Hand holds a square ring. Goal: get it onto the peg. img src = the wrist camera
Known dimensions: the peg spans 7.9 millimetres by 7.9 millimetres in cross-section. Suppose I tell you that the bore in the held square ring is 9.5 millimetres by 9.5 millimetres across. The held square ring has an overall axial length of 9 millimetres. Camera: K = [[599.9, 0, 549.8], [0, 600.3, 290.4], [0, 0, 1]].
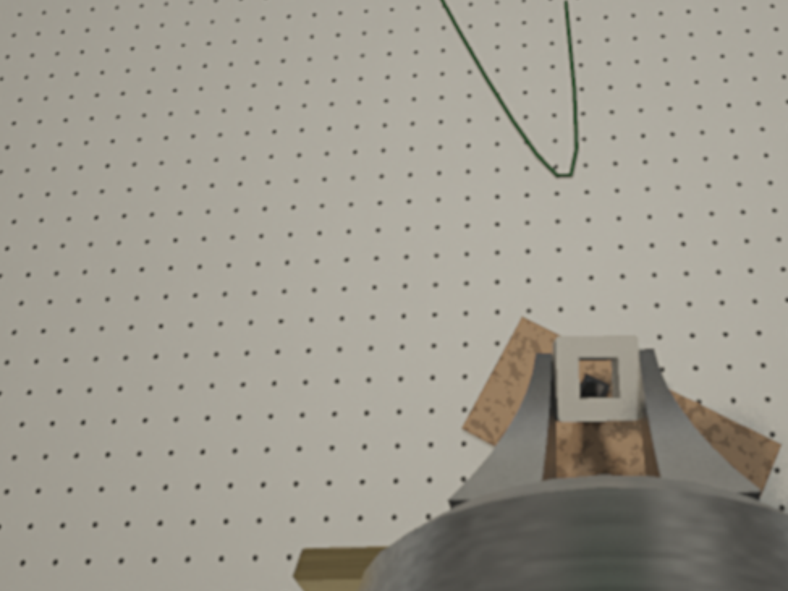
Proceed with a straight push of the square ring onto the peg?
No. Swing the square ring's top 9° left and 4° up in the image, pivoting on its leading end. Roll it 29° clockwise, as seen from its top. Then push it straight on.
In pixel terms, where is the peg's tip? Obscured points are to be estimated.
(591, 390)
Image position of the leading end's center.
(592, 380)
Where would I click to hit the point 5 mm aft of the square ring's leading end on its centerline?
(596, 378)
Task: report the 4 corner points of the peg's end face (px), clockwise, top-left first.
(587, 378), (604, 386), (596, 402), (579, 394)
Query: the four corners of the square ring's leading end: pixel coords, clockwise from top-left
(552, 341), (629, 340), (634, 419), (554, 422)
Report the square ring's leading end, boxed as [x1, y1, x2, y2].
[552, 340, 634, 422]
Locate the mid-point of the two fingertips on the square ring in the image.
(595, 371)
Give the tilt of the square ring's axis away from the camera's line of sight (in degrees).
10
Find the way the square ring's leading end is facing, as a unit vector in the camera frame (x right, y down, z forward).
[-0.10, 0.22, 0.97]
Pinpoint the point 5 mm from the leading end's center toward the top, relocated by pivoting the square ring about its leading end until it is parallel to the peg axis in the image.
(592, 377)
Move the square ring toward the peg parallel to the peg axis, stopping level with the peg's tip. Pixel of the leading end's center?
(592, 391)
